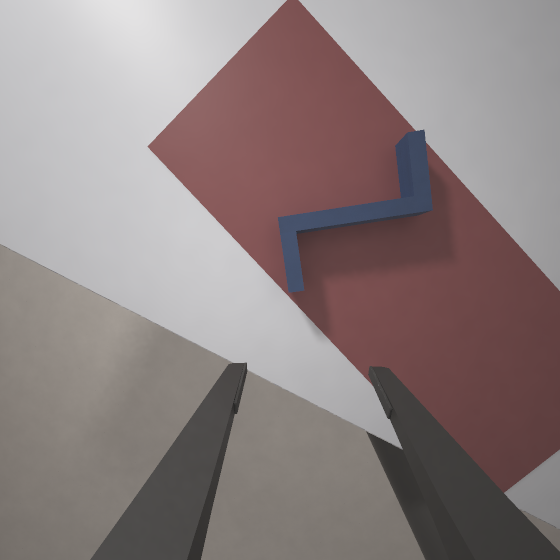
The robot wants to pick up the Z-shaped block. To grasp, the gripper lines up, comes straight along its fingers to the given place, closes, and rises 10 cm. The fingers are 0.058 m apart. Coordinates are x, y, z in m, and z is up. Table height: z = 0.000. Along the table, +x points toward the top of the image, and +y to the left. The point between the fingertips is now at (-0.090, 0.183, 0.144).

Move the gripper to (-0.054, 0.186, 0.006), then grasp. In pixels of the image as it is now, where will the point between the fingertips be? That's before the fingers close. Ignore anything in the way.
(293, 277)

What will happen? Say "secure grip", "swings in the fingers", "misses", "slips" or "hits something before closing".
secure grip
